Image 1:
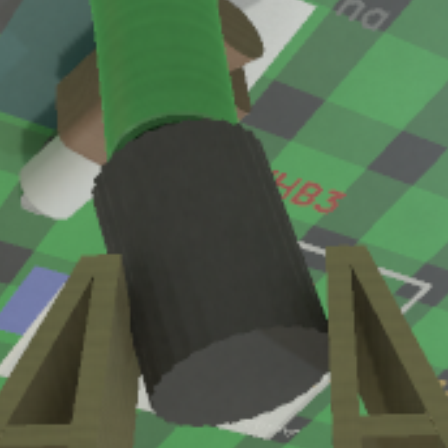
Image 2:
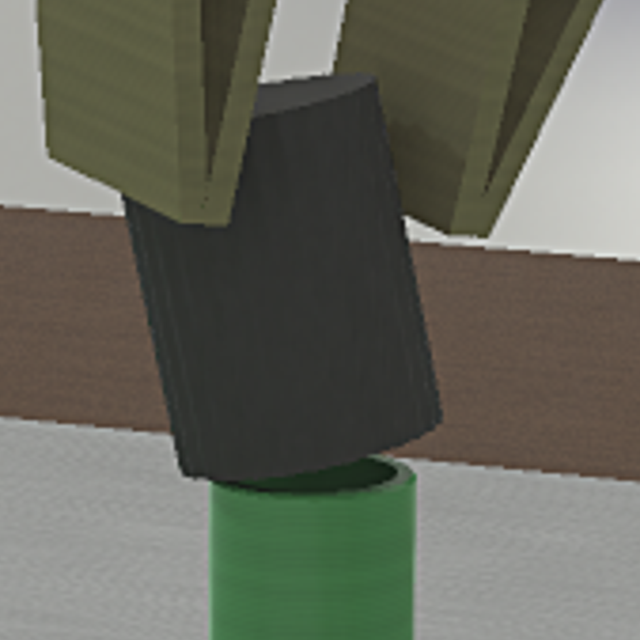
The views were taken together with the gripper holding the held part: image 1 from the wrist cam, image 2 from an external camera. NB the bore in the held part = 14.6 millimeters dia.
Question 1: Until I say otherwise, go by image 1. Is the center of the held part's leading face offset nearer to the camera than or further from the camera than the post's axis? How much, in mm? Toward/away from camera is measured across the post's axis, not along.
0.0 mm
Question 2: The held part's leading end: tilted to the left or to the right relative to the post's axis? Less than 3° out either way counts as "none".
left
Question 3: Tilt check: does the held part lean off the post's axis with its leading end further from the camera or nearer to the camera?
nearer
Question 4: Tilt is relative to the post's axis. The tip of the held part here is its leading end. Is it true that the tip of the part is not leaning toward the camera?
No
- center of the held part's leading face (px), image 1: [178, 176]
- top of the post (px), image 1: [176, 162]
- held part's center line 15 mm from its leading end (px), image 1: [219, 300]
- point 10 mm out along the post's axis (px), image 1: [186, 236]
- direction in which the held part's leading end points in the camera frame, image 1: [-0.28, -0.80, 0.52]
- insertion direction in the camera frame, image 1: [-0.13, -0.75, 0.65]
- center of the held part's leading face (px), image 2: [312, 443]
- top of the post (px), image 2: [313, 471]
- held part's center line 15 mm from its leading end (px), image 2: [267, 227]
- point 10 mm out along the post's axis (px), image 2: [314, 327]
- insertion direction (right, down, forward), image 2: [-0.03, 0.98, 0.21]
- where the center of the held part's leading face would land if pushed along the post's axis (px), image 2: [311, 471]
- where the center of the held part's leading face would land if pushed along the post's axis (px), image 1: [176, 162]
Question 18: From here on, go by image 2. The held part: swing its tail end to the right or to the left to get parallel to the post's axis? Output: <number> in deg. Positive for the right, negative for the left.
12
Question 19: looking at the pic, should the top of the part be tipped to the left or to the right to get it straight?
right
